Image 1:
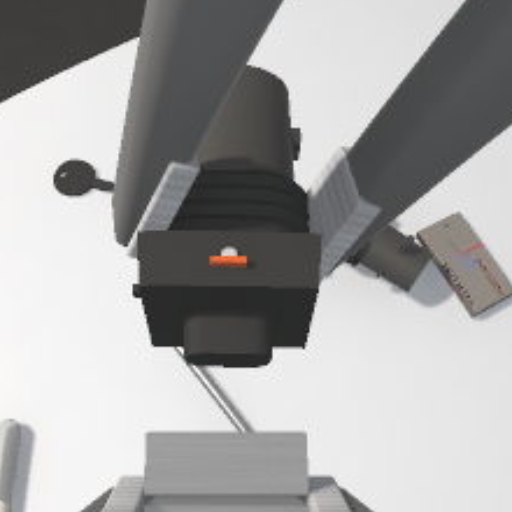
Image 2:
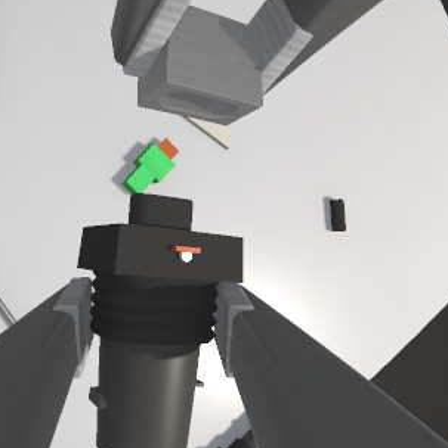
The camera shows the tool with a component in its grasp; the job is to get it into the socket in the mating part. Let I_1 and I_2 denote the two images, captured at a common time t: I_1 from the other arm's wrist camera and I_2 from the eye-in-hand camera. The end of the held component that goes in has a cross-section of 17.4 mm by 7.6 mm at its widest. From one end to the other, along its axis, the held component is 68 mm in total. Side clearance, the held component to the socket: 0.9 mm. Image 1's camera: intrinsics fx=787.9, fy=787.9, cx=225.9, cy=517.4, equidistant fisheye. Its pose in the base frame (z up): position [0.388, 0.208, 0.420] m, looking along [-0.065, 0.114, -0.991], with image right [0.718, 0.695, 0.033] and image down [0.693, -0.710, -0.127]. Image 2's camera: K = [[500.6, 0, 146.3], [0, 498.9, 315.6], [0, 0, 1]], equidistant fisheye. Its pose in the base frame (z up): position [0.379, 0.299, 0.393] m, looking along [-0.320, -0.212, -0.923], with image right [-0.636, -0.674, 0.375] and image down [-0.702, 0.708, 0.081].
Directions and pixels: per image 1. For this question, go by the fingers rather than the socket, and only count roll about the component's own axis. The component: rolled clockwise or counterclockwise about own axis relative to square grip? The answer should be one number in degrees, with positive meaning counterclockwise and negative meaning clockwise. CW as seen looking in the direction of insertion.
-25
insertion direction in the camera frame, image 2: [0.02, -1.00, 0.00]
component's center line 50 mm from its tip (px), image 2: (147, 385)
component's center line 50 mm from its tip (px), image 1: (231, 153)
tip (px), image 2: (162, 197)
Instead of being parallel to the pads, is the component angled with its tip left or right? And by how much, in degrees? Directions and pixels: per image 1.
left, 5°
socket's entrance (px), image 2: (200, 106)
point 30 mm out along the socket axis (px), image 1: (228, 269)
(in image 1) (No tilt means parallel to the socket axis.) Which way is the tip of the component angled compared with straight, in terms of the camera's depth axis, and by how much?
Toward the camera, 7°
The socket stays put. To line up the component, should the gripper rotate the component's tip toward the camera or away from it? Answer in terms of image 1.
Rotate the tip 7° away from the camera.
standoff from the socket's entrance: 18.6 mm
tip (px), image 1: (227, 360)
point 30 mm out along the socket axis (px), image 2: (200, 229)
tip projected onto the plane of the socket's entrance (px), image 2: (163, 131)
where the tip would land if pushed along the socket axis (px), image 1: (227, 454)
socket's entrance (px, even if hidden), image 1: (227, 438)
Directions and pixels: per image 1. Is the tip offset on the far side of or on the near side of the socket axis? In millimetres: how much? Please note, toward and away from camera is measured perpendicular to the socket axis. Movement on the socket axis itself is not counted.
far side, 19.7 mm
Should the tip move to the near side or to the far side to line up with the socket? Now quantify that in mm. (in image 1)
near side, 19.7 mm
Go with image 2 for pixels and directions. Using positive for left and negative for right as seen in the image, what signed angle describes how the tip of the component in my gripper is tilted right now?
-4°
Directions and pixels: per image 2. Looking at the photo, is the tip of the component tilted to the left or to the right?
To the right.
